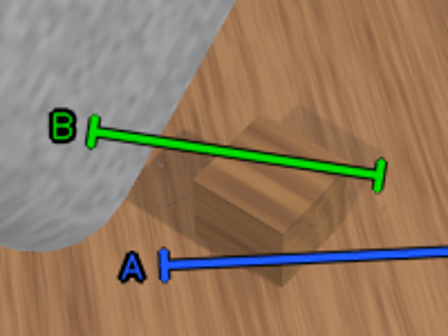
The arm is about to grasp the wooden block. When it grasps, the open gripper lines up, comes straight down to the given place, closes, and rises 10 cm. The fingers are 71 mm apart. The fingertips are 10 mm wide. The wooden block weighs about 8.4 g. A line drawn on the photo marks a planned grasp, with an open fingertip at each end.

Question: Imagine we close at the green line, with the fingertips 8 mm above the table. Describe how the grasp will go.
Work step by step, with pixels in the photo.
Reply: Open fingertips: (92, 131) and (379, 175)
Way in: clear.
The fingers overlap it by 13 mm from their tips.
They only catch its edge, so the first finger pushes it aside.
Answer: A finger catches its edge, and pushes it aside.
